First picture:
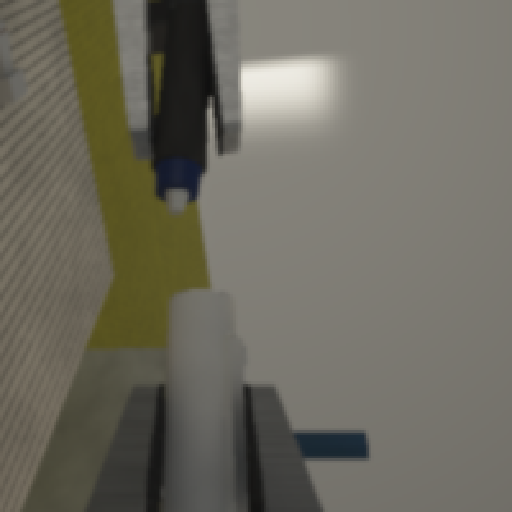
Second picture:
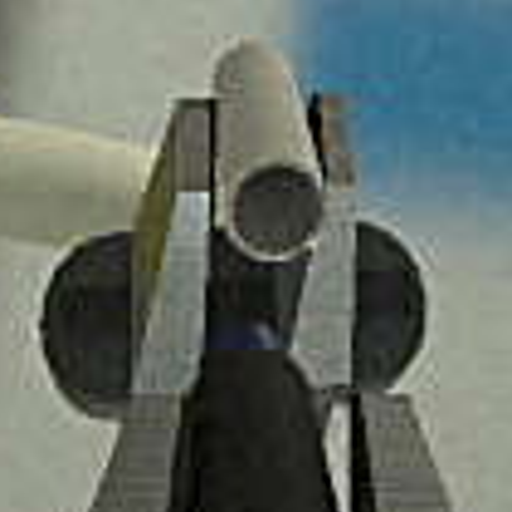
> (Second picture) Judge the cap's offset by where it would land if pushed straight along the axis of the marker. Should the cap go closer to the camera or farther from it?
Farther

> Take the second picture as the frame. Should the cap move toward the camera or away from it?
away

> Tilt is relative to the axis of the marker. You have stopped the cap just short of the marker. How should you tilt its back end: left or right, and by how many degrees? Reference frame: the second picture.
Left, 2°

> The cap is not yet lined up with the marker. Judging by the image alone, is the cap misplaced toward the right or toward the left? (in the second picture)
Toward the right

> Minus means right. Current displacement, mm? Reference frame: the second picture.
-9 mm

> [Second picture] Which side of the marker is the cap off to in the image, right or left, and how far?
Right, 9 mm
